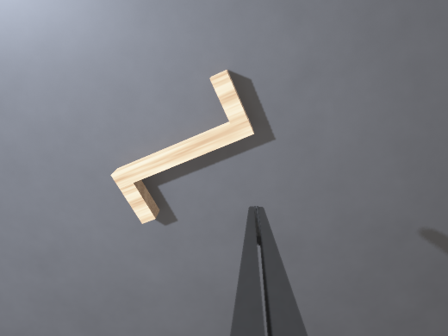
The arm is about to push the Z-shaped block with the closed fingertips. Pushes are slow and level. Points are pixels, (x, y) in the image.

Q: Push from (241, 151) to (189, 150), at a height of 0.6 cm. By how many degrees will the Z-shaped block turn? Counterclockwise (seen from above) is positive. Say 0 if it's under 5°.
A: 8
